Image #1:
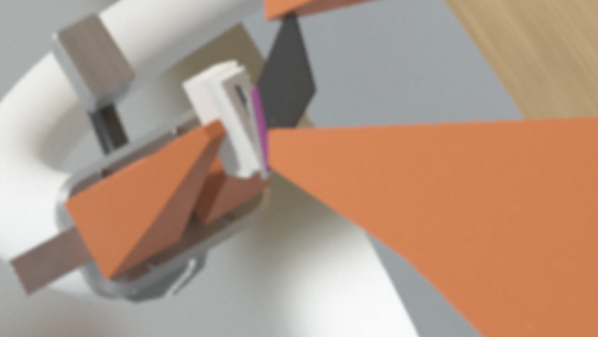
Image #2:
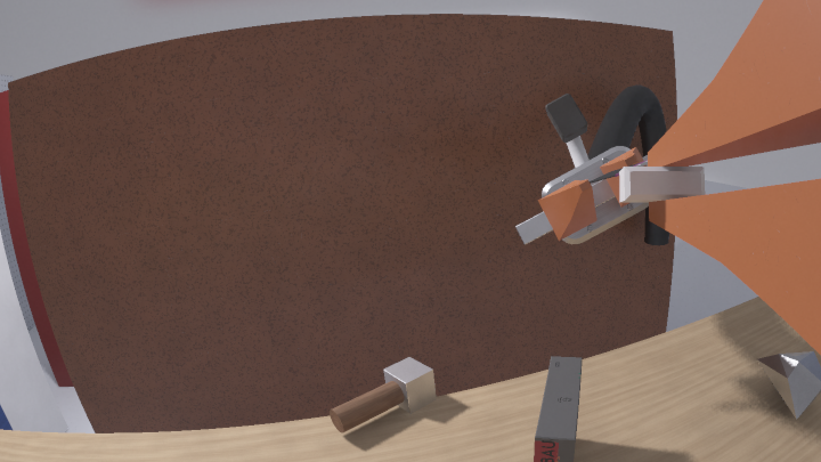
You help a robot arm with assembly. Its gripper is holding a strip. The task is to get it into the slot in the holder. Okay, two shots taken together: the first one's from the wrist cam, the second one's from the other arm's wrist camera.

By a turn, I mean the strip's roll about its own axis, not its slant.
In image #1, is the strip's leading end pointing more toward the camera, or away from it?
Away
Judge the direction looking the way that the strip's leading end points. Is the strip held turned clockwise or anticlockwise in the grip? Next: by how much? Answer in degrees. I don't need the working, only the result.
Anticlockwise, 6 deg
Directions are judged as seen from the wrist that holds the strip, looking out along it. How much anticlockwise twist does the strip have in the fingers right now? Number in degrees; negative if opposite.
+6
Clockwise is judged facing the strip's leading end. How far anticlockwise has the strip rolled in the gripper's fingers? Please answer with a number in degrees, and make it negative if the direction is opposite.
-6
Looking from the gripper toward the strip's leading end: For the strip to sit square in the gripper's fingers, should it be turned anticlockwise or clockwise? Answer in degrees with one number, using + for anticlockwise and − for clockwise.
-6
